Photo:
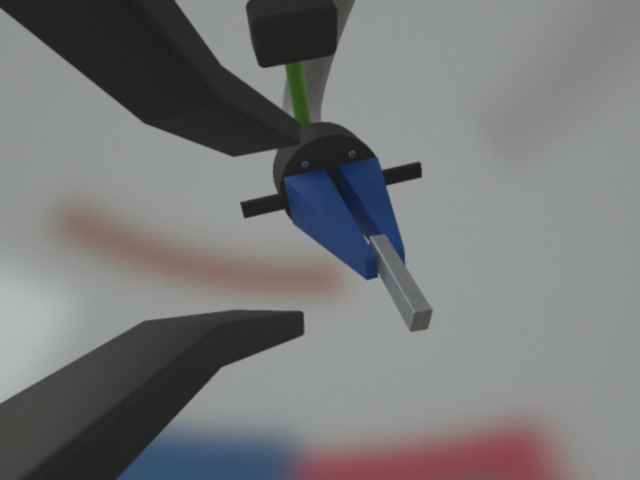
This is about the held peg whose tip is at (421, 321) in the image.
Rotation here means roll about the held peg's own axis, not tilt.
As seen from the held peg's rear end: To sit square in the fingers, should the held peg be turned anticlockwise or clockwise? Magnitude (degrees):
8 degrees clockwise

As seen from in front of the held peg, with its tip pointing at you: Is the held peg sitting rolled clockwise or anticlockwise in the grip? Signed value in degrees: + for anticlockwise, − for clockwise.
-8
